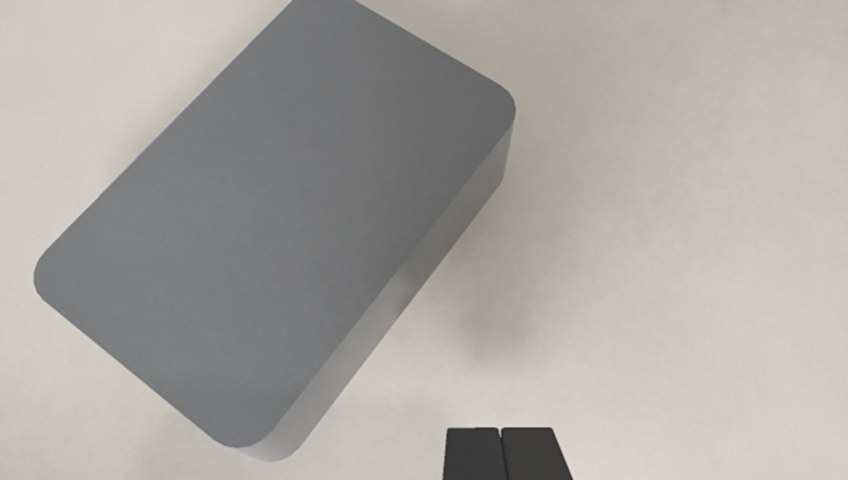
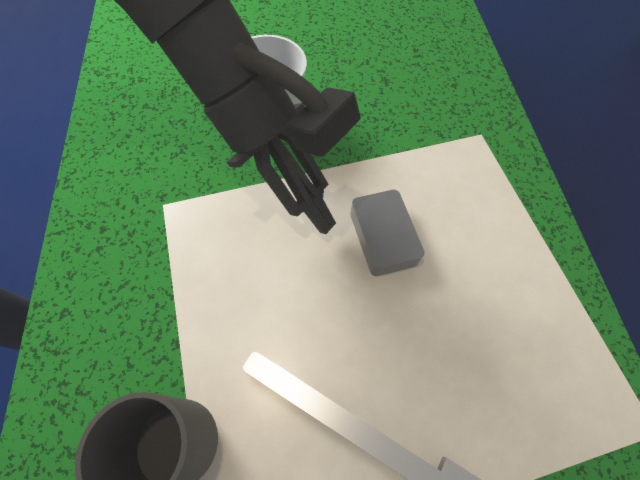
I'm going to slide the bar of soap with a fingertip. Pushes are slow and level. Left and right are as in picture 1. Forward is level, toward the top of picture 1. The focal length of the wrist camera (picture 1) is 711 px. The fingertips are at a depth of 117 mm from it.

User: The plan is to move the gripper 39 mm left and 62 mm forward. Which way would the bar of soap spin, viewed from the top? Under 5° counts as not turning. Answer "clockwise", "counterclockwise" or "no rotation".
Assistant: counterclockwise
